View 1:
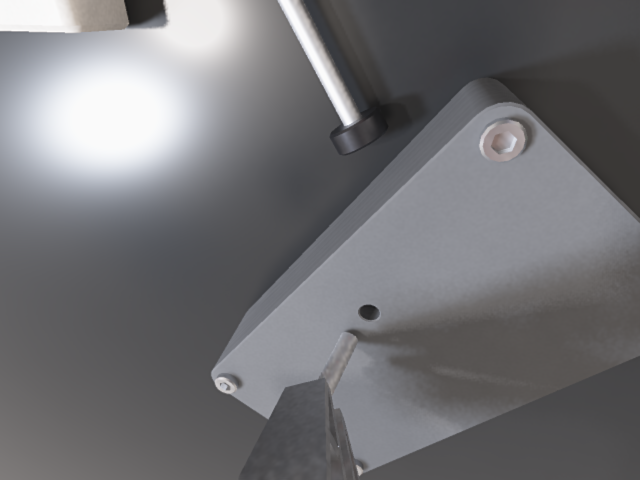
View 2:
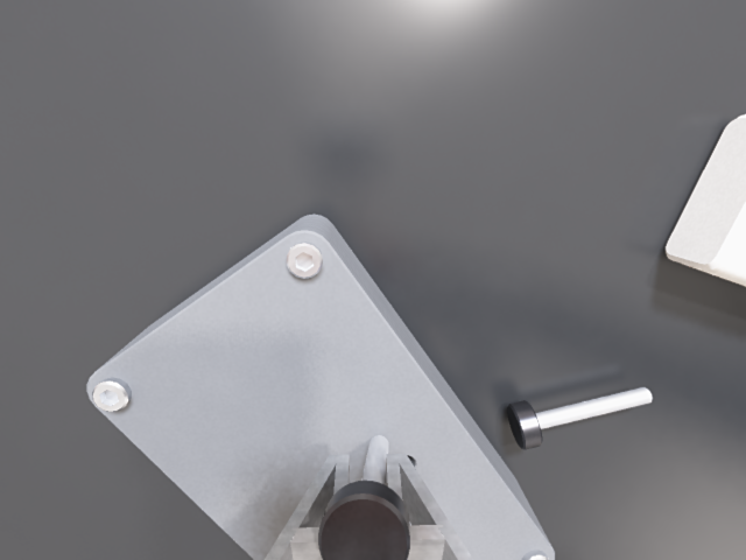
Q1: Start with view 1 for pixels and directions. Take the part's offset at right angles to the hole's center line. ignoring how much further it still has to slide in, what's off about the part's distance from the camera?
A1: it's too far

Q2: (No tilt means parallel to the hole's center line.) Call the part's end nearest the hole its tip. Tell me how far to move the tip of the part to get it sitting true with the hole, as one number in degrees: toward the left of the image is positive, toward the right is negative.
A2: 13°

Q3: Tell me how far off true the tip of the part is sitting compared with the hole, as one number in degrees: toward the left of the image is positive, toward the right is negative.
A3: -13°

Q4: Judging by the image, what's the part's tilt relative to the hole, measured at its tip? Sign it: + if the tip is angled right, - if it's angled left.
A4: 13°

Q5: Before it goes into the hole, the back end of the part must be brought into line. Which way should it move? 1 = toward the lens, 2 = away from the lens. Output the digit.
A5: 1

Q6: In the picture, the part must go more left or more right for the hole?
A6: More right
